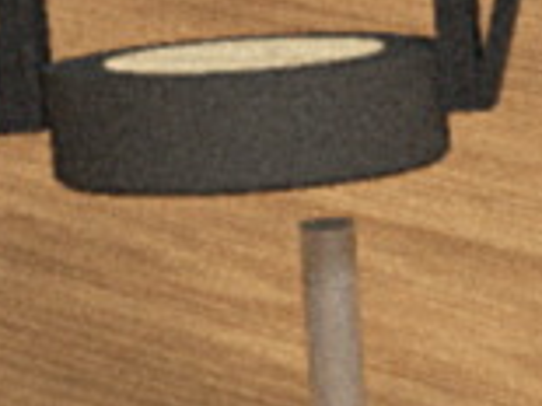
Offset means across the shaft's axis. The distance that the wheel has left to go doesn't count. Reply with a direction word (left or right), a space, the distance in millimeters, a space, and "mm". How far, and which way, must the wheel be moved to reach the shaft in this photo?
right 7 mm

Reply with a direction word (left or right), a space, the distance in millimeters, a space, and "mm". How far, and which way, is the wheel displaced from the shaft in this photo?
left 7 mm

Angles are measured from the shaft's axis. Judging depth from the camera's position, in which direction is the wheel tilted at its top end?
Away from the camera's position

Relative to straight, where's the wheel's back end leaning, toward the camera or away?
It's leaning away from the camera.
